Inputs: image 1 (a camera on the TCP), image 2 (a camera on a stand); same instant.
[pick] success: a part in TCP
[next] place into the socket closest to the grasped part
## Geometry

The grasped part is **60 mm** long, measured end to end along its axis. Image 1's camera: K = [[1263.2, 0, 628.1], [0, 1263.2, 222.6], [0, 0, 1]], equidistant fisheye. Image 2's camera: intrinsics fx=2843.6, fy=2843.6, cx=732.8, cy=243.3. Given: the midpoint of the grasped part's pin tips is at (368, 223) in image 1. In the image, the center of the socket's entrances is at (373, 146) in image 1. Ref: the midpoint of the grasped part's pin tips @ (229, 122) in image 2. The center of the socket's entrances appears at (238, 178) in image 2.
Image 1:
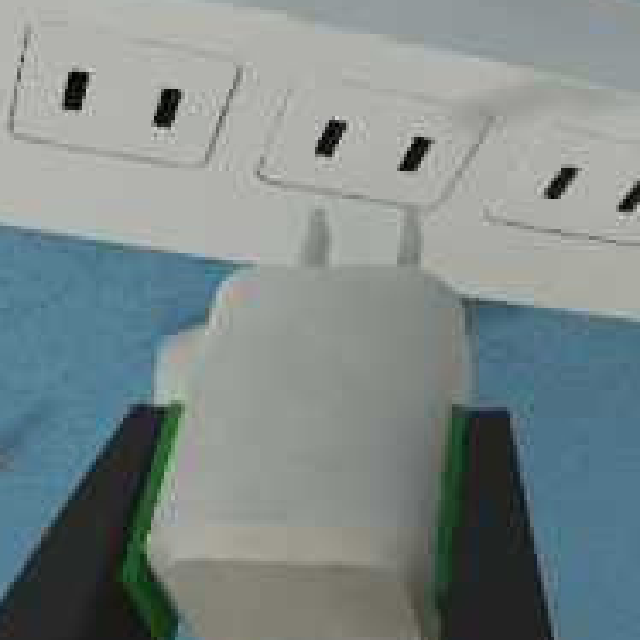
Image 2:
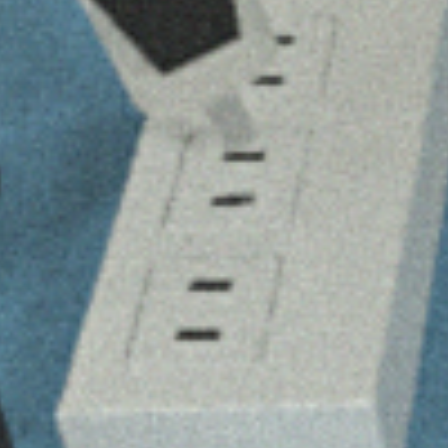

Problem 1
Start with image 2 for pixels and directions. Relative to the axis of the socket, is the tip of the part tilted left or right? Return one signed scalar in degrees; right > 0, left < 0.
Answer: 10

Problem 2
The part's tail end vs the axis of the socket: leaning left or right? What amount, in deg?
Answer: Left, 10°

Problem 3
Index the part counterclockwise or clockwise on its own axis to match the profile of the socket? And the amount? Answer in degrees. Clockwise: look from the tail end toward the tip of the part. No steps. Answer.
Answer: Clockwise, 27°

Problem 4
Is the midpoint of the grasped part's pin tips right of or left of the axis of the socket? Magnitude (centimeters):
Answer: Right, 0.1 cm

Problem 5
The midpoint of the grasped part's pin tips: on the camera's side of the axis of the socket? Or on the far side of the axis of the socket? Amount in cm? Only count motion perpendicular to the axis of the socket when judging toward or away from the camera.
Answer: Camera's side, 0.1 cm

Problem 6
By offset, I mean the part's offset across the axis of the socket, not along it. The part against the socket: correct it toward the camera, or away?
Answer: away

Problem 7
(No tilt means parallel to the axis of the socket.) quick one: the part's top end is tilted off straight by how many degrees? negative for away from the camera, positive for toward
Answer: +12°
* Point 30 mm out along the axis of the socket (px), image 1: (387, 326)
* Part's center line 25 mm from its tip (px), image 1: (340, 362)
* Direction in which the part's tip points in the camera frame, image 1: [-0.01, -0.66, 0.75]
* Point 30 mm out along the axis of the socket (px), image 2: (207, 38)
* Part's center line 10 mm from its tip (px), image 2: (211, 85)
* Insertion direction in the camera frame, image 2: [0.07, 0.78, 0.63]
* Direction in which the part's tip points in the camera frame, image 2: [0.17, 0.59, 0.79]
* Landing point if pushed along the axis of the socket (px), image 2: (242, 181)
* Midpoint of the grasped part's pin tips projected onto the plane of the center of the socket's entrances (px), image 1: (363, 149)
